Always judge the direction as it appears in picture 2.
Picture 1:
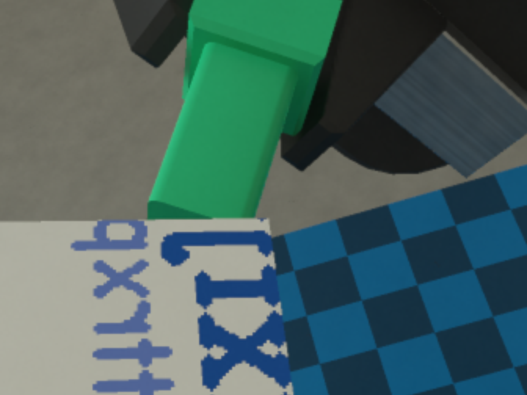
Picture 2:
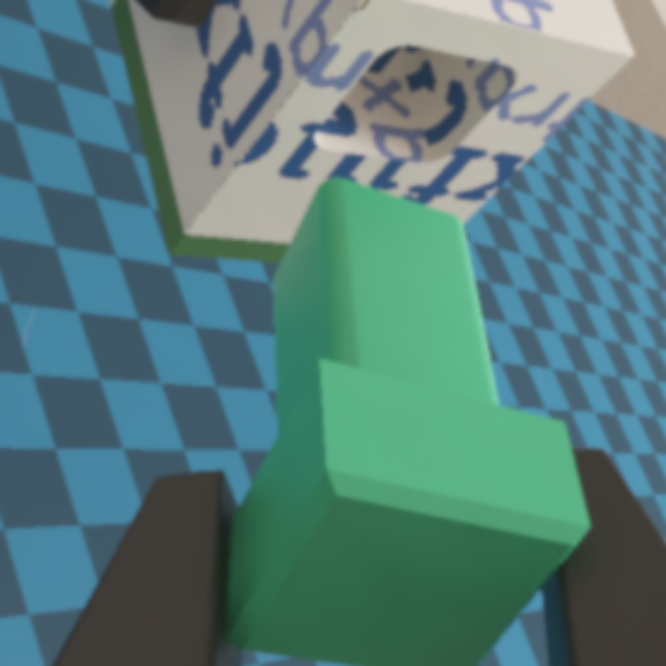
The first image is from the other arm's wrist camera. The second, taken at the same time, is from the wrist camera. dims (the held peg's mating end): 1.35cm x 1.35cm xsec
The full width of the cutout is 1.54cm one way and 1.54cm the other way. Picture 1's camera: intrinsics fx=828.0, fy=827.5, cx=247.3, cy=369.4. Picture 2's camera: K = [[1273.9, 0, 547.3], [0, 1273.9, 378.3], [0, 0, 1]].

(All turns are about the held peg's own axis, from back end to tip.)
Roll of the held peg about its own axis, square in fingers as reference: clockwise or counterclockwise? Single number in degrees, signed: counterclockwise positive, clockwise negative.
-26
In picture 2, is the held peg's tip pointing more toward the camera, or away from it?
away
